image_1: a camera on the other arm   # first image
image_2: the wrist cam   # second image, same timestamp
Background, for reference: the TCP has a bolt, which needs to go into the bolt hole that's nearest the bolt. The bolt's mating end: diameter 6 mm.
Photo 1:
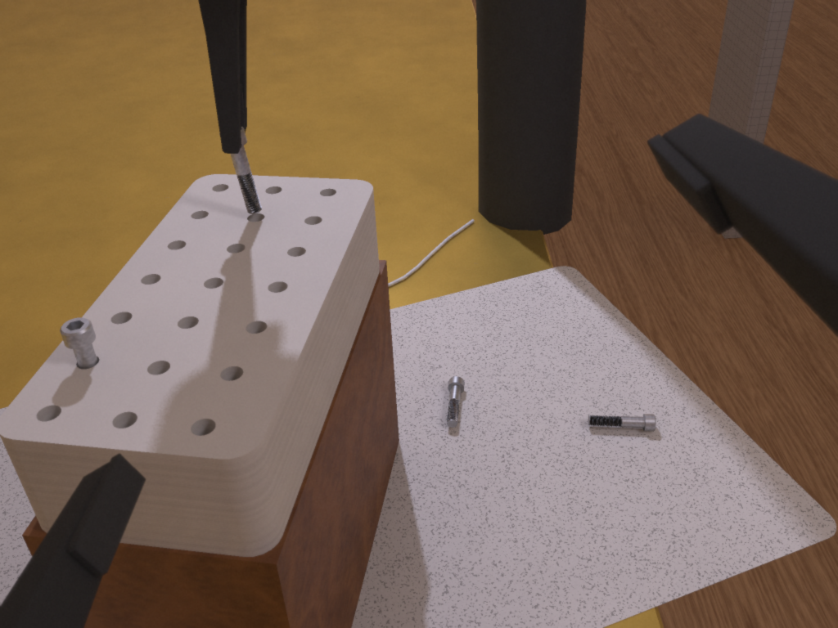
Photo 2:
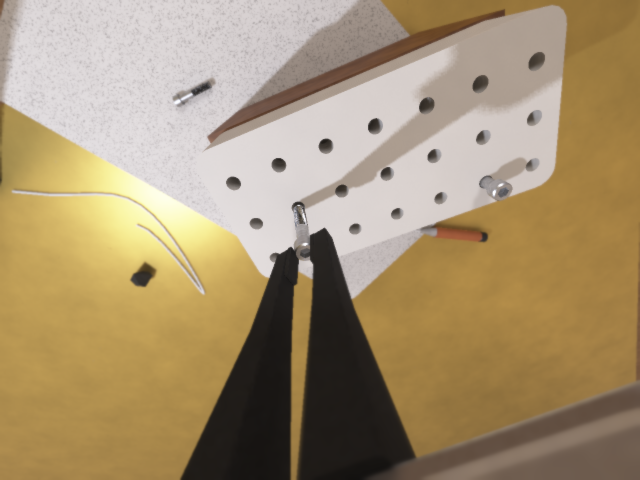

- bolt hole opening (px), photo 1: (255, 217)
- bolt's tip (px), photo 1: (254, 210)
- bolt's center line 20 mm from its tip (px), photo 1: (241, 165)
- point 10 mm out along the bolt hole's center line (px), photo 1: (252, 195)
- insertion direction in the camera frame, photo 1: [0.04, 0.82, 0.58]
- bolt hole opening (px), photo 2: (298, 207)
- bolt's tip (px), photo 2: (299, 210)
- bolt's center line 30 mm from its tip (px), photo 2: (304, 246)
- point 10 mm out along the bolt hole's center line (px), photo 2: (298, 216)
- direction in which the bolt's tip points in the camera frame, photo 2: [-0.14, -0.59, 0.80]
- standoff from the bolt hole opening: 3 mm
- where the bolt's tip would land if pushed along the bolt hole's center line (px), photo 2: (298, 207)
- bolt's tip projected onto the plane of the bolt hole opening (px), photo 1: (256, 218)

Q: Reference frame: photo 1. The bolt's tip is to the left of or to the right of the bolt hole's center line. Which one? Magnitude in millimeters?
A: 0 mm

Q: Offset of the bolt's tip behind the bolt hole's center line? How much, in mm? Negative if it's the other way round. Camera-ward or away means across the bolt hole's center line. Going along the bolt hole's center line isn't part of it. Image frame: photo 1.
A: 0

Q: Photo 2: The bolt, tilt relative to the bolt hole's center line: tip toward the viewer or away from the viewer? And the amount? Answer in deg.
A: toward, 4.9°

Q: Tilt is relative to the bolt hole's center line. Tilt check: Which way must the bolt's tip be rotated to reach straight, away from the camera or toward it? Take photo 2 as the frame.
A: The tip must be rotated 4.9° away from the camera.
